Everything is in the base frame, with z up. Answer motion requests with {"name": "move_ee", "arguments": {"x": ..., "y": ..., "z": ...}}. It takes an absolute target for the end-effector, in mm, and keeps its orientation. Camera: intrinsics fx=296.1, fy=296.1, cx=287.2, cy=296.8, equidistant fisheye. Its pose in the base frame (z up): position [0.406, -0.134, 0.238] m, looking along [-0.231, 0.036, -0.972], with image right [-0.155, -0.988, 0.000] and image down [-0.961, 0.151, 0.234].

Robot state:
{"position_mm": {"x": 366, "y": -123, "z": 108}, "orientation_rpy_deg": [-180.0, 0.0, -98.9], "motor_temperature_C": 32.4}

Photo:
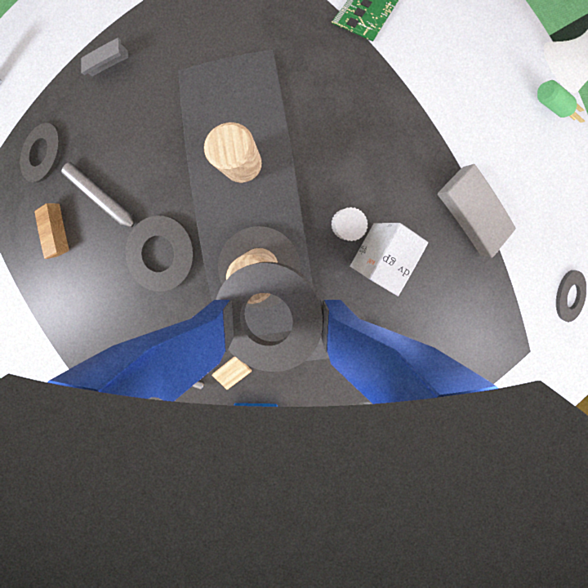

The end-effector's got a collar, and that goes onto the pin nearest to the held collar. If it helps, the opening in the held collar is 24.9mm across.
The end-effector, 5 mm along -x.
{"name": "move_ee", "arguments": {"x": 361, "y": -123, "z": 108}}
